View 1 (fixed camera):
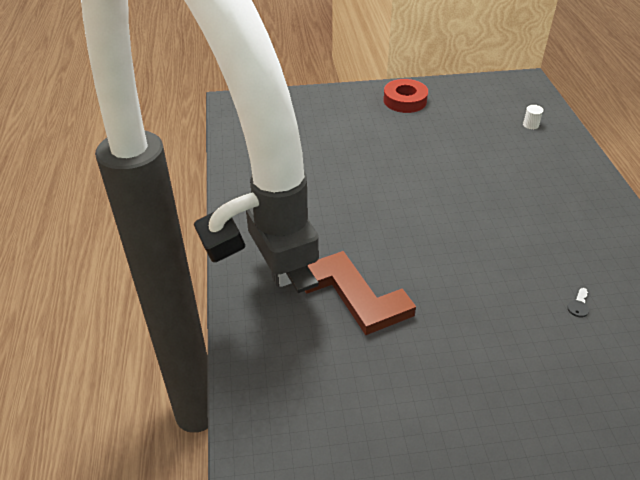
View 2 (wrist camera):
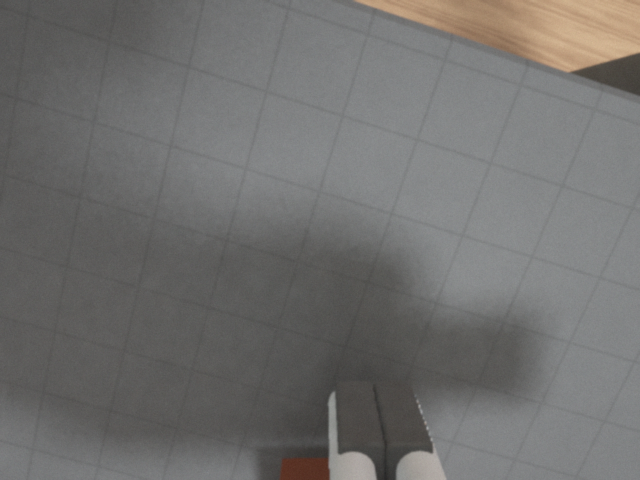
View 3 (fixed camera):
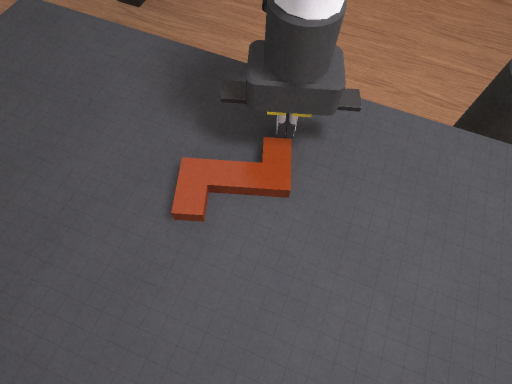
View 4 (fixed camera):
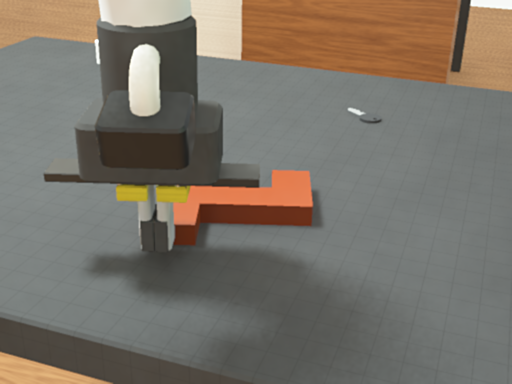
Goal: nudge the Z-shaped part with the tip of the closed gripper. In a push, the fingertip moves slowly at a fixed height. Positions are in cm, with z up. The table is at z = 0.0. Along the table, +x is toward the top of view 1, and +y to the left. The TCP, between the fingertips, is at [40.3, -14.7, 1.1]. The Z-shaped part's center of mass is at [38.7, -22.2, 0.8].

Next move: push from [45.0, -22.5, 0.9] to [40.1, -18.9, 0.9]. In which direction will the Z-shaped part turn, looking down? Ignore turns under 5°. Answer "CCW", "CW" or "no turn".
CCW
